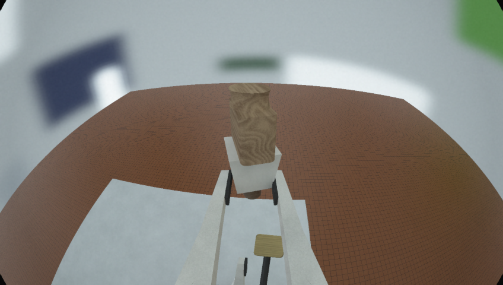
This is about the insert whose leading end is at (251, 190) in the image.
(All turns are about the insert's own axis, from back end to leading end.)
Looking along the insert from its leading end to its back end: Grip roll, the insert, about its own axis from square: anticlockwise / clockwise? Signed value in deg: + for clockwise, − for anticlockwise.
13
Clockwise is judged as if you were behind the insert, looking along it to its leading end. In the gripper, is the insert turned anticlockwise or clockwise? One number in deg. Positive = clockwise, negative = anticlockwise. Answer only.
-13
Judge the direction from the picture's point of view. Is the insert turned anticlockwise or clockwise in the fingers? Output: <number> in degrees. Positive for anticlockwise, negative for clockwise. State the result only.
13
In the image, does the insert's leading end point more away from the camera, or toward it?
Away
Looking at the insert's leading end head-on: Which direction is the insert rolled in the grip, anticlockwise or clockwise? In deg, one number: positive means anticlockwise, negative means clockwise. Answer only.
-13
